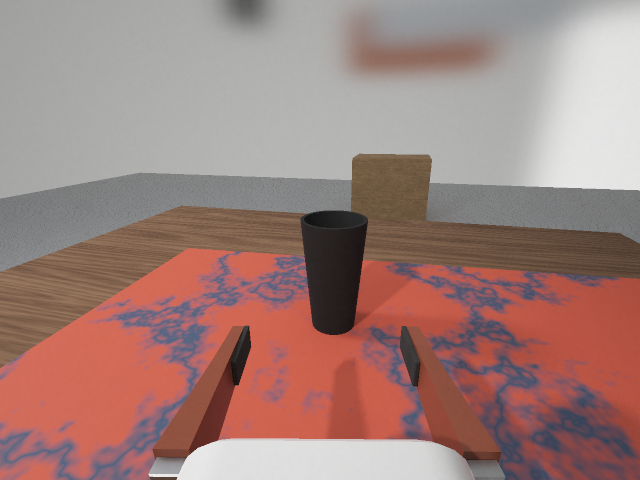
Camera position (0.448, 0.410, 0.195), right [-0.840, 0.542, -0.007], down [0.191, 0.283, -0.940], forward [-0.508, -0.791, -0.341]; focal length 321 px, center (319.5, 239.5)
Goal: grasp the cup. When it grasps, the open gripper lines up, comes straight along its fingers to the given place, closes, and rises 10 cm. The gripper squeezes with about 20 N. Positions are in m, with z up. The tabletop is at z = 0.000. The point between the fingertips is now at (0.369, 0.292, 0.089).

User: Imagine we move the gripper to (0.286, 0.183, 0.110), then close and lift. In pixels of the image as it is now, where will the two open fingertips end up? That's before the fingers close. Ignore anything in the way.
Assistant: (291, 223) and (378, 223)

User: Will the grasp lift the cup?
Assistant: Yes.
